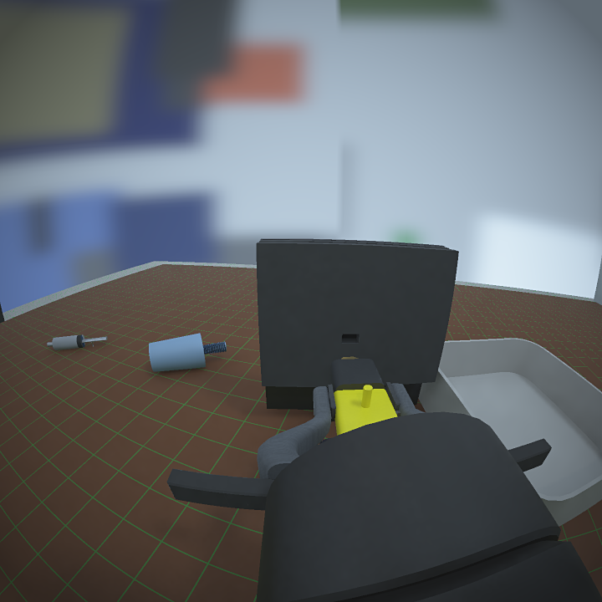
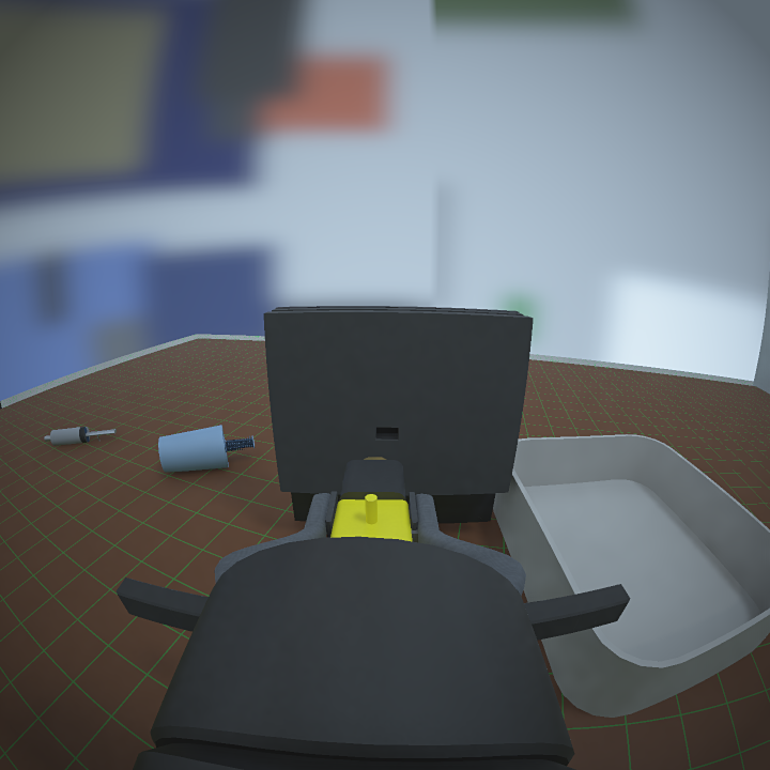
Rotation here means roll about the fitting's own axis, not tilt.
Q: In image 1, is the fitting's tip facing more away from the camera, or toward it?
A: Away
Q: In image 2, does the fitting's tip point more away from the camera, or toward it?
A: Away
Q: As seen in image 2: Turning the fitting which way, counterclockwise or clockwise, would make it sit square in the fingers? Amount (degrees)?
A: 0°
